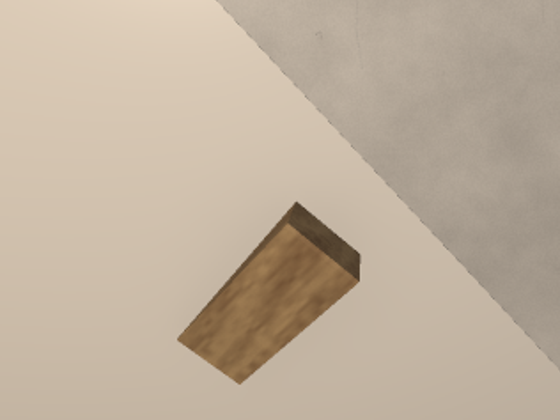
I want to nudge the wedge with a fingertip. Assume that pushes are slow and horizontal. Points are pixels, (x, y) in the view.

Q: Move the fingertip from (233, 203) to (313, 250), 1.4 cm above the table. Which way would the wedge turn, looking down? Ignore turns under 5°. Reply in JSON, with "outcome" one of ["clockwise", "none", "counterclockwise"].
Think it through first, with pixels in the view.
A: In the view, it goes mostly right.
The center of mass is at (280, 287).
The push's line passes above the center of mass.
Pushing right, above the center of mass, turns it clockwise.
Answer: {"outcome": "clockwise"}
